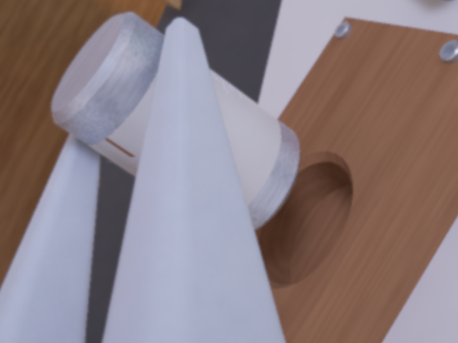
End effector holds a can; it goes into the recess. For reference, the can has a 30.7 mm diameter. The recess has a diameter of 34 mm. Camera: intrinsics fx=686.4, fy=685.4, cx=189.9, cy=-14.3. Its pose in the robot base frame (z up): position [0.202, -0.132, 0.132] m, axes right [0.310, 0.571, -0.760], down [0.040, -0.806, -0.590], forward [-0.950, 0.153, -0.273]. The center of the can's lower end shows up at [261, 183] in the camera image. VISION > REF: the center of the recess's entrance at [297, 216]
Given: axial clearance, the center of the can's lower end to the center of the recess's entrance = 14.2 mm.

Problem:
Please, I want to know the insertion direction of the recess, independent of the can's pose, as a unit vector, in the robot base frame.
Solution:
[0.00, 0.00, -1.00]
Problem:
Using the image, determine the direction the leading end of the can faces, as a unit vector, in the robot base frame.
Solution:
[0.00, 0.00, -1.00]
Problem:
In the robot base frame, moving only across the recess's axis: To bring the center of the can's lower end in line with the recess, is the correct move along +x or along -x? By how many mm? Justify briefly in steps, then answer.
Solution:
Move toward the bottom of the picture ≈ 1.6 mm, along [0.03, -1.00, 0.00]
Move to the far side ≈ 0.8 mm, along [-1.00, -0.03, 0.00]
x: 1.6 × 0.03 + 0.8 × -1.0 = -0.8 mm
Answer: -x, 0.8 mm
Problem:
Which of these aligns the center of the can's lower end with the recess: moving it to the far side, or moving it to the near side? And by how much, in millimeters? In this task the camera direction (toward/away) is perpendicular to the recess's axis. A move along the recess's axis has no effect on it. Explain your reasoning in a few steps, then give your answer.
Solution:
Leading end at [261, 183], recess at [297, 216]
Gap along the axis ≈ 14.2 mm
Pushed straight in, it lands at [302, 211]
Its miss has a component of 1.9 px to the near side
Scale that way ≈ 2.26 px/mm
Offset = 1.9 / 2.26 = 0.8 mm
Answer: Far side, 0.8 mm
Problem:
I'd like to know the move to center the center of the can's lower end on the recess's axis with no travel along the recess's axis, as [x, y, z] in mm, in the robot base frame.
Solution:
[-0.8, -1.6, 0.0]
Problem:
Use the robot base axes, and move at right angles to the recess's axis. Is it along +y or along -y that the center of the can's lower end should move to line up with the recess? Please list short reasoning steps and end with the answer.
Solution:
Move toward the bottom of the picture ≈ 1.6 mm, along [0.03, -1.00, 0.00]
Move to the far side ≈ 0.8 mm, along [-1.00, -0.03, 0.00]
y: 1.6 × -1.0 + 0.8 × -0.03 = -1.6 mm
Answer: -y
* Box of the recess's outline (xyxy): [252, 158, 346, 280]
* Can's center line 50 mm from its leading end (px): [103, 73]
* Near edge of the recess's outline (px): [331, 240]
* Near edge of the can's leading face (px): [286, 200]
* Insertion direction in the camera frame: [0.76, 0.59, 0.27]
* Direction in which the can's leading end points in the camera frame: [0.76, 0.59, 0.27]
